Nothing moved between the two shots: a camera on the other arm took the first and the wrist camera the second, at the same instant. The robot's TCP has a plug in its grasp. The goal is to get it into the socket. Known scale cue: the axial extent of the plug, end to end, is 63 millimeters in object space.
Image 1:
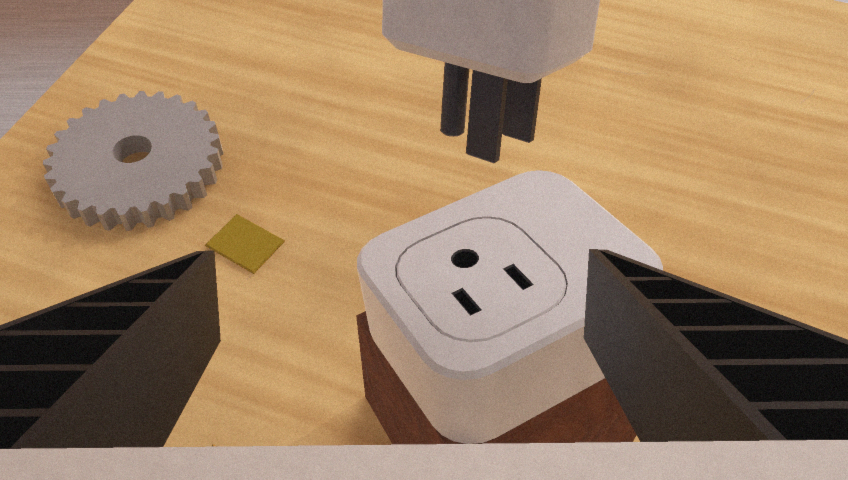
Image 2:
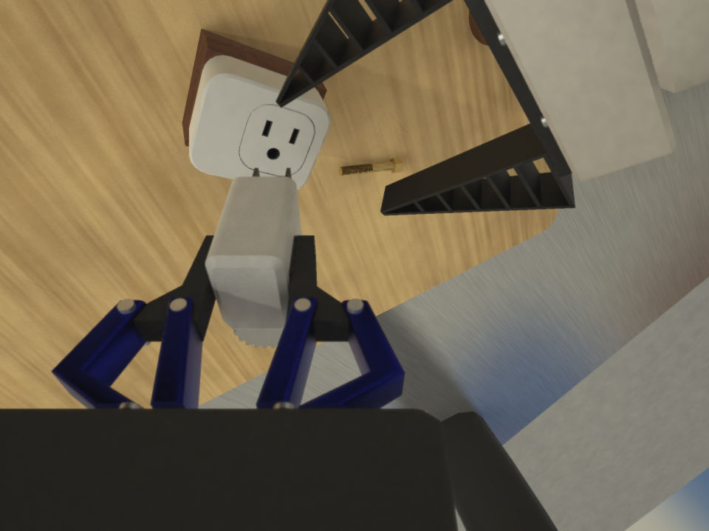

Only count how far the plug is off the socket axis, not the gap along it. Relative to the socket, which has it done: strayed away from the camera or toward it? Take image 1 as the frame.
away

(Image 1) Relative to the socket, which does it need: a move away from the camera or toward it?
toward

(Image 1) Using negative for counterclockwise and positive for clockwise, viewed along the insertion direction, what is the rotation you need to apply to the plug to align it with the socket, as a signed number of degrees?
+25°

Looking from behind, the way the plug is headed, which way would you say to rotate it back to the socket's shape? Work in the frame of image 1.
Clockwise.

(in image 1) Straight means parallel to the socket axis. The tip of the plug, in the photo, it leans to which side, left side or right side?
left

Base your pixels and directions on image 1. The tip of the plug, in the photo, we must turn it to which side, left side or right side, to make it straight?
right

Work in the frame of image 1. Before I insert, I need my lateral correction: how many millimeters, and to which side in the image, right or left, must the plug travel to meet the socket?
1.1 mm, left

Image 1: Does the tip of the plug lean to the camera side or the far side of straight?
It leans to the camera side, by 13°.

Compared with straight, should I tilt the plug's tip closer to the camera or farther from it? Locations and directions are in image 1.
Farther from the camera.
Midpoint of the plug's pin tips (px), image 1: [477, 141]
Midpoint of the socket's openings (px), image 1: [479, 274]
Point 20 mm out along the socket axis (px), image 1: [475, 201]
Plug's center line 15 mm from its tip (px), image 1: [484, 64]
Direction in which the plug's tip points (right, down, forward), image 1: [-0.05, 0.86, 0.51]
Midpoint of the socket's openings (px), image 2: [277, 142]
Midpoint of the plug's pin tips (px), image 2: [275, 184]
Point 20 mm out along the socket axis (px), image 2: [283, 164]
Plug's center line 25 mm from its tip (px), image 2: [266, 223]
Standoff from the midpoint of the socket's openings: 30.1 mm
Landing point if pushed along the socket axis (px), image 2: [266, 149]
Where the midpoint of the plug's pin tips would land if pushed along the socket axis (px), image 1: [483, 254]
